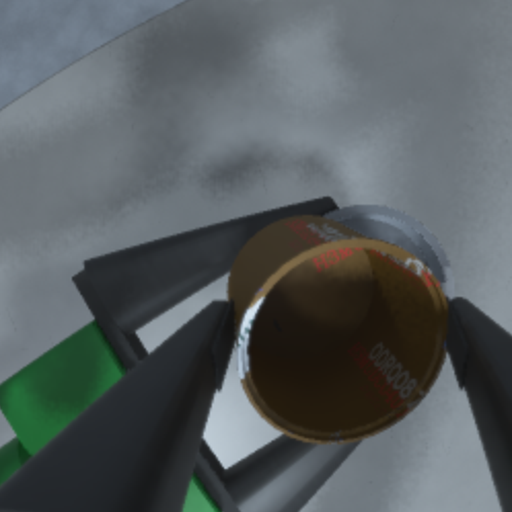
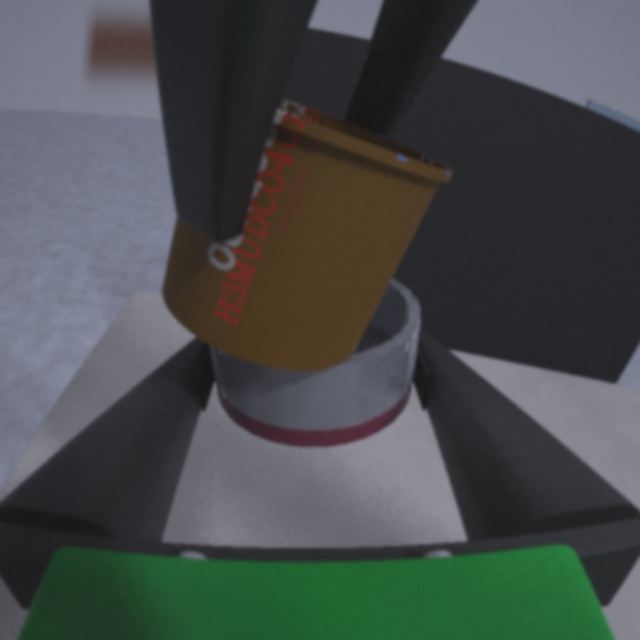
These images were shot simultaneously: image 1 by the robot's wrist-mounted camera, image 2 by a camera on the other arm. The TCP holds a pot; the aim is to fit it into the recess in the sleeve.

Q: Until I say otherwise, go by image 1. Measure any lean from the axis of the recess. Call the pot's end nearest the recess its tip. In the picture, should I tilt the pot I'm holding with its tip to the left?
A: No
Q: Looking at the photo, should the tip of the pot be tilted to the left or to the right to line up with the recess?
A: To the right.
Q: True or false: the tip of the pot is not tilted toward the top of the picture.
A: False
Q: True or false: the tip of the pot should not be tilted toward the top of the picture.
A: True
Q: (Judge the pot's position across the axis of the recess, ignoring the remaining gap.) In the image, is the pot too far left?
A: Yes
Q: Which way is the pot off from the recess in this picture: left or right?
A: left
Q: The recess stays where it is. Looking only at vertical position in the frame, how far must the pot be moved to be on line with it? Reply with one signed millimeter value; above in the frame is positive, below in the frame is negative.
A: -1.2 mm
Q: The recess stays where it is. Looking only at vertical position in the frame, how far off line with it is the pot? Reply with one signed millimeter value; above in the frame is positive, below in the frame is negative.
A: +1.2 mm
